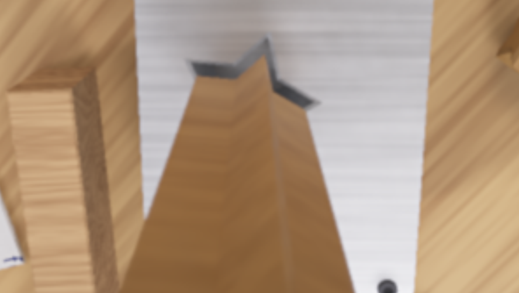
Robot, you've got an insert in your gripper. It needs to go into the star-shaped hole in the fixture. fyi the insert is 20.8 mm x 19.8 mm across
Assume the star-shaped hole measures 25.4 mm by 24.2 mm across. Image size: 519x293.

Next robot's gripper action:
It's lined up and straight, so push it straight in.
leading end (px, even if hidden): [245, 109]
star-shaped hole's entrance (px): [246, 102]
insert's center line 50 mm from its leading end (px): [241, 224]
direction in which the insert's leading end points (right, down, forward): [0.00, -0.27, 0.96]
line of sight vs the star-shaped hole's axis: 15°
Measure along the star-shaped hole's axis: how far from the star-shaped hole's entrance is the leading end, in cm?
Unclear from nearly end-on: roughly 0 to 1.4 cm. A side view would settle it.
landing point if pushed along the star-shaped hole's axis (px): [246, 99]
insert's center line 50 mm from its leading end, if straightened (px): [238, 224]
